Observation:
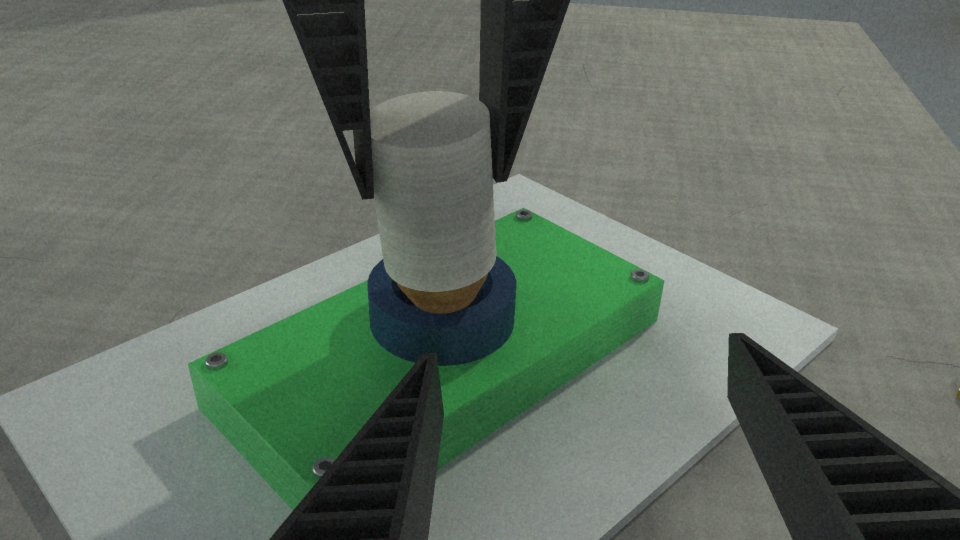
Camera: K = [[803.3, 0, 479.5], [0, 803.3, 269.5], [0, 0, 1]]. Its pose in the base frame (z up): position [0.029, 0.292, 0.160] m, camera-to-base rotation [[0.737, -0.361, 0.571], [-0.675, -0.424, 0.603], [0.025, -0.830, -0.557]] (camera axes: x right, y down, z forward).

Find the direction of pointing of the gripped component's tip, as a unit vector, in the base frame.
[0.09, -0.02, -1.00]
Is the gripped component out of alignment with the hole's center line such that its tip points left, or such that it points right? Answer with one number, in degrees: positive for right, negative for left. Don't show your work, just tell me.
5
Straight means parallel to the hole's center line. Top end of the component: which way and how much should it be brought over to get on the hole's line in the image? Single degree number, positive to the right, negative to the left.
5°
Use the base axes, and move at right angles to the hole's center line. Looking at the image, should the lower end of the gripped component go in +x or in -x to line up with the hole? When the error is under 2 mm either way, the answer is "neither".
+x
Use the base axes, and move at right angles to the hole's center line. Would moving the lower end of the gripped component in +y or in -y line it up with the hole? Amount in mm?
5.3 mm +y
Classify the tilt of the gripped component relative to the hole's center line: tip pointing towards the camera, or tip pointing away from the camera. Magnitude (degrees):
3° away
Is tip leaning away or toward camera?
away
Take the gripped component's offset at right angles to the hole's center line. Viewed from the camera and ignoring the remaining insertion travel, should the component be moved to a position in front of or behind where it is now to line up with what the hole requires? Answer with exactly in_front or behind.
behind
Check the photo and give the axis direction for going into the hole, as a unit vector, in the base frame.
[0.00, 0.00, -1.00]
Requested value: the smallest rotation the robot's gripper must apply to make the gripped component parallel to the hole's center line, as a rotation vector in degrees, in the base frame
[1, 5, 0]
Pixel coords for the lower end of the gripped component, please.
[443, 292]
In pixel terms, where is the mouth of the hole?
[442, 281]
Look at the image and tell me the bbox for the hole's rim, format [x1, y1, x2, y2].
[391, 254, 492, 311]
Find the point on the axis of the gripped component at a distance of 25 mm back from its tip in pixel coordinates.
[435, 214]
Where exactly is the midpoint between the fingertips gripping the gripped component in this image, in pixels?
[428, 176]
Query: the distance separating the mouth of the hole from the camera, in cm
22.2 cm
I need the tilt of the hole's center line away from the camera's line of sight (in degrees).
55
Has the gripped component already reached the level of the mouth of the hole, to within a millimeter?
yes
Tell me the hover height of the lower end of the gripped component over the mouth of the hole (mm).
1.0
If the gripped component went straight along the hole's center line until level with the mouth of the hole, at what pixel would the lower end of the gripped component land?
[443, 295]
